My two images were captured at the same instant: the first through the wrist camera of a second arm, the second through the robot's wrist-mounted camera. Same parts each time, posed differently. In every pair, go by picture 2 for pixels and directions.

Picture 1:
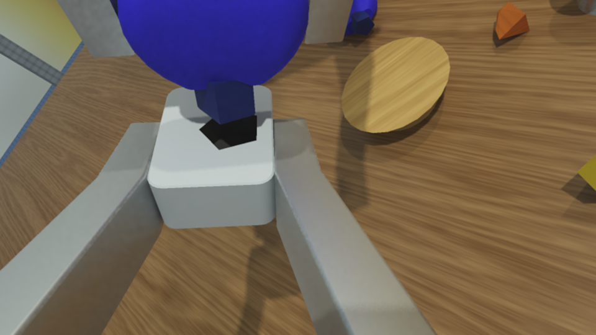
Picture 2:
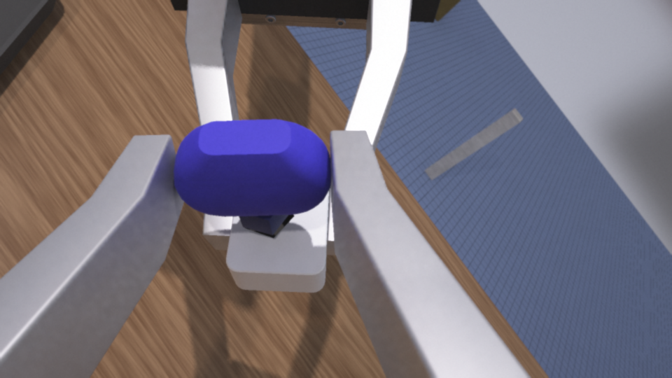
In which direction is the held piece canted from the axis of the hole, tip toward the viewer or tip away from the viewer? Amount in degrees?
away, 3 deg

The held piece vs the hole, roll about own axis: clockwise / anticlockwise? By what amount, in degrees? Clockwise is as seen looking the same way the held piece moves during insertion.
anticlockwise, 5 deg

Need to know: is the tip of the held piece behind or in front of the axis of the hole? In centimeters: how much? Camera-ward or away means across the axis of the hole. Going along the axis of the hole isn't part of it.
in front, 0.2 cm
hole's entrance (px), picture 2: (268, 214)
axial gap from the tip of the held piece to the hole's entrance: 0.6 cm

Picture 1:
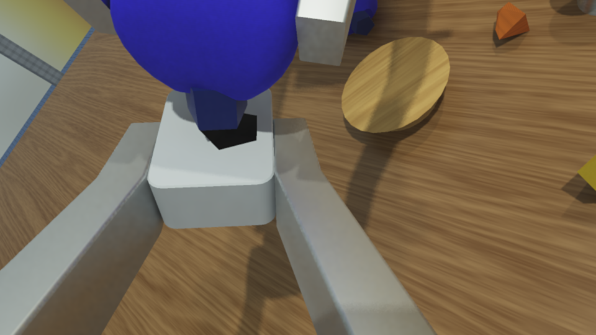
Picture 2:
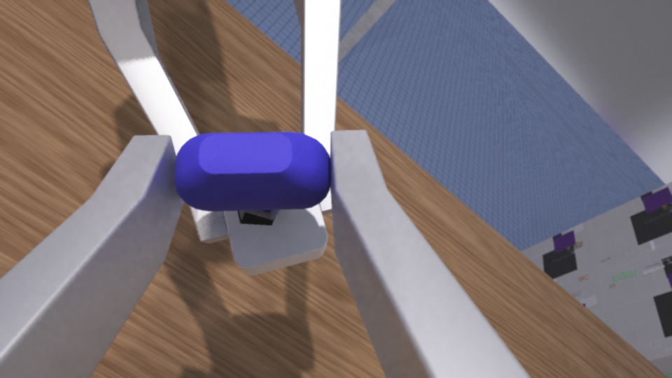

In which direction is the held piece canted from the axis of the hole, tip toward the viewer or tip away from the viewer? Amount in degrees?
away, 3 deg

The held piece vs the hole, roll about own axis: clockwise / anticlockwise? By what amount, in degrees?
clockwise, 13 deg

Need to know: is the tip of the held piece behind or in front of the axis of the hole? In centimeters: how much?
0.0 cm
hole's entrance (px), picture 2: (258, 203)
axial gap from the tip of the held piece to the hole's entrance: 0.5 cm

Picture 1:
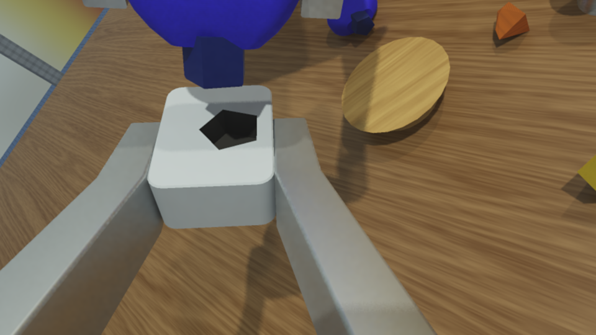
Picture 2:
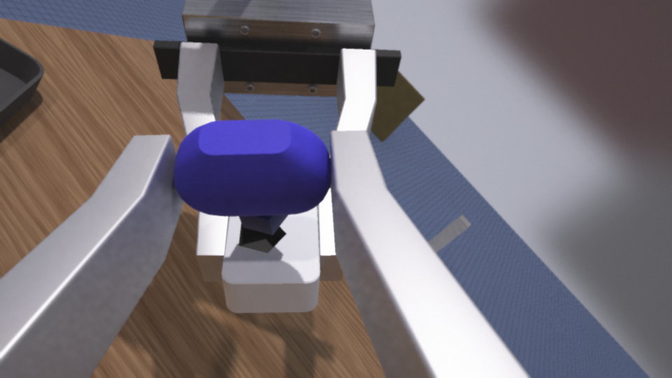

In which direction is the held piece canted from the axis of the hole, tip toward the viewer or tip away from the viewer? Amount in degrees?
away, 17 deg

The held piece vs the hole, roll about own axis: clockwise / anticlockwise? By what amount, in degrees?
0 deg

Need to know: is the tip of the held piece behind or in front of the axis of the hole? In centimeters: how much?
in front, 0.3 cm
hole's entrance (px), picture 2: (260, 233)
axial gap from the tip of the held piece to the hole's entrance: 1.4 cm

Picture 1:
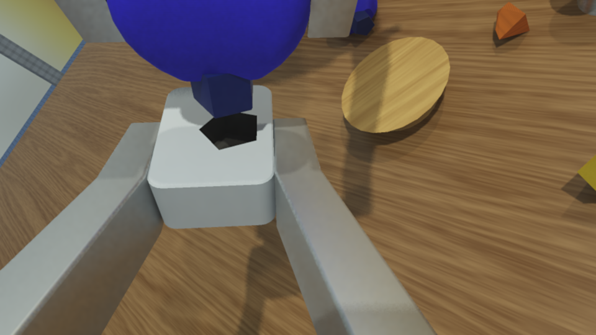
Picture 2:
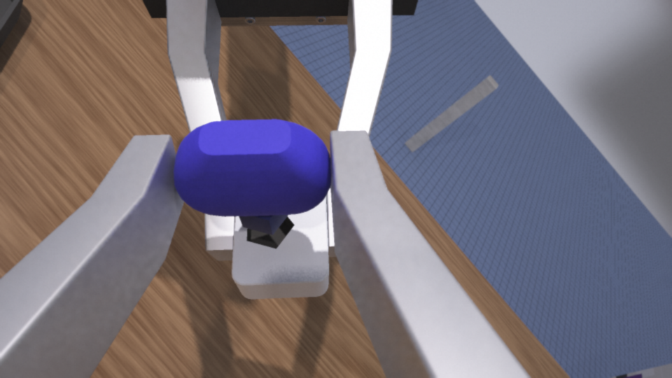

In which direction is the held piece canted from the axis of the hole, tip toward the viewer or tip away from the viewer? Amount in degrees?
0 deg

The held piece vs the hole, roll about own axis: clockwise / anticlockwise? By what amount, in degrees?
0 deg

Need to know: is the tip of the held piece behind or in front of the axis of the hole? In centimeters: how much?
0.0 cm
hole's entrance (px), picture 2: (268, 225)
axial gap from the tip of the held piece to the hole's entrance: 1.0 cm

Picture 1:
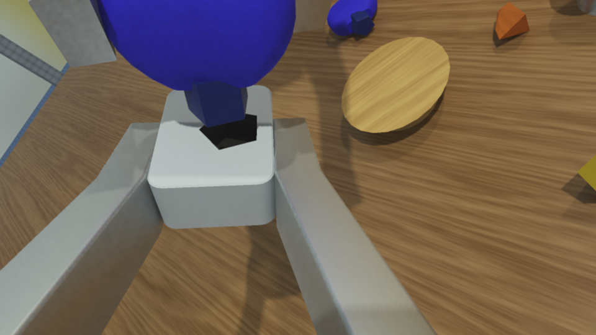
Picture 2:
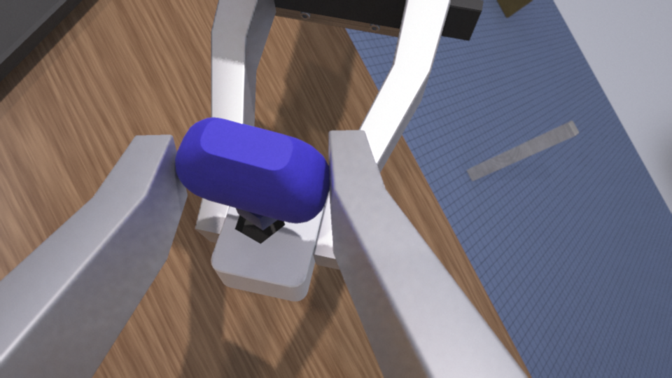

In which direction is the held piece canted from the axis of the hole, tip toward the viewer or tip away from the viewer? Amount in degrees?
away, 6 deg

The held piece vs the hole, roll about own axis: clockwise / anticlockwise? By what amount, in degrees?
clockwise, 3 deg

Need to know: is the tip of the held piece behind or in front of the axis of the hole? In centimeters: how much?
0.0 cm
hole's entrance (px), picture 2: (260, 219)
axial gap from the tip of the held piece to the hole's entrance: 0.8 cm

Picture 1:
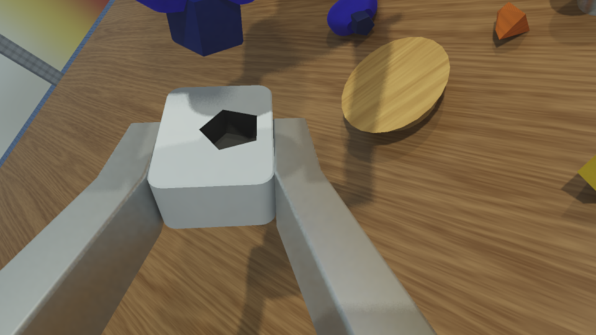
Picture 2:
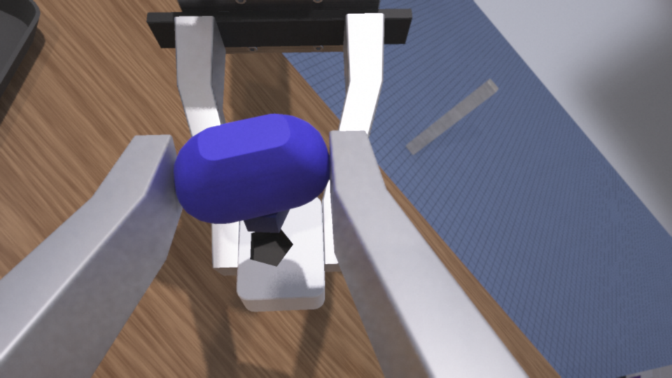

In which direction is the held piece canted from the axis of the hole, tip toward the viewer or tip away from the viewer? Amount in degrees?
0 deg

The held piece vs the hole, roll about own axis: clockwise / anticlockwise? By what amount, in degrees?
anticlockwise, 13 deg
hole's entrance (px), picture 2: (269, 245)
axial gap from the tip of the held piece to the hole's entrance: 2.8 cm
